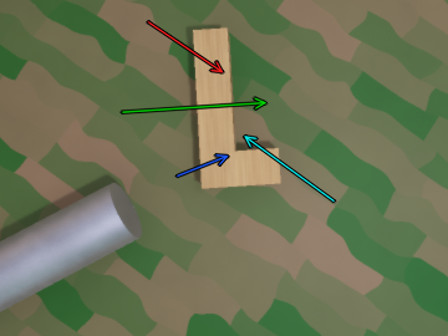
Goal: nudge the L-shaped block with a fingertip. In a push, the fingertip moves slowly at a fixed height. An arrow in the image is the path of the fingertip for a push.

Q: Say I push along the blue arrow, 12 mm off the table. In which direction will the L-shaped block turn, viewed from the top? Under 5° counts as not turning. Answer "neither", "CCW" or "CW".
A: CCW

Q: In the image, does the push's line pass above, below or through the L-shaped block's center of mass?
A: Below it

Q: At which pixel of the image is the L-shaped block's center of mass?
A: [225, 121]

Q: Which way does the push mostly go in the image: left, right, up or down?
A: right

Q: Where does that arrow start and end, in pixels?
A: From [177, 176] to [227, 156]
